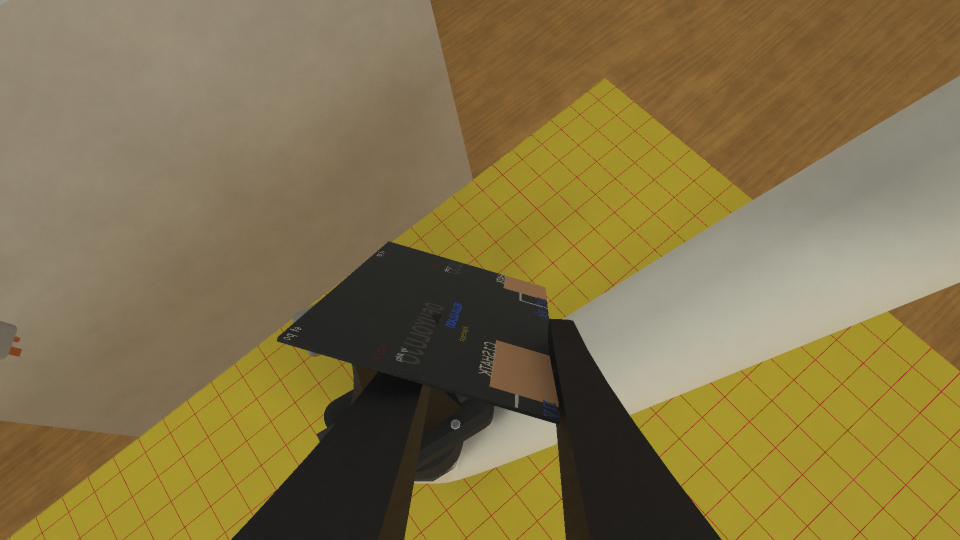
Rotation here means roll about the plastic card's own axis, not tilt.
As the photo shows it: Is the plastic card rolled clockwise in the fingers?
yes

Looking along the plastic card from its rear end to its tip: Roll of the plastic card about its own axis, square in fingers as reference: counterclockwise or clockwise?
clockwise

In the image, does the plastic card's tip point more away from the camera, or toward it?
away

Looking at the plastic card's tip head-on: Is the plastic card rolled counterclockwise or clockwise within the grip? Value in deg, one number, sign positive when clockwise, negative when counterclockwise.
-14
